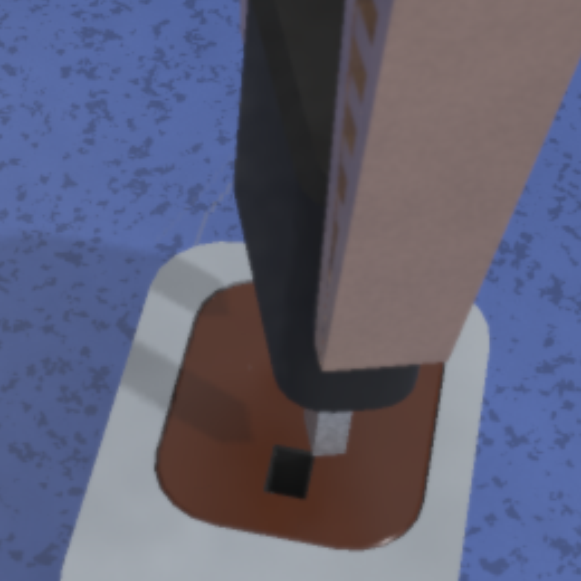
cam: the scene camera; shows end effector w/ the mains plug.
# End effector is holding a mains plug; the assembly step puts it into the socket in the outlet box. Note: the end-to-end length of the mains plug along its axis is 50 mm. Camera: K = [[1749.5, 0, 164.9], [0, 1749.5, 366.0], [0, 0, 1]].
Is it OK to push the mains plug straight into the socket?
No. Roll the mains plug 20 deg clockwise, as seen from its tail end. Then guide it straight in.
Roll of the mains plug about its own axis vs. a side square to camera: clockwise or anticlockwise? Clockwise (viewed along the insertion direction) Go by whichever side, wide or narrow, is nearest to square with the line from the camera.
anticlockwise
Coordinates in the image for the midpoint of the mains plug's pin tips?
(308, 369)
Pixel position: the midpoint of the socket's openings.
(304, 405)
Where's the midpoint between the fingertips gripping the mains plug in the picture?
(335, 182)
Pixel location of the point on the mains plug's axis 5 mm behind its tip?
(311, 343)
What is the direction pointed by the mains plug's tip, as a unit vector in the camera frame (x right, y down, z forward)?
[-0.03, 0.65, 0.76]
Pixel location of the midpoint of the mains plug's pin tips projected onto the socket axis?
(308, 370)
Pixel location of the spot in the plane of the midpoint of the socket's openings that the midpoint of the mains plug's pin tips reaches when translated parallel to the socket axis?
(303, 405)
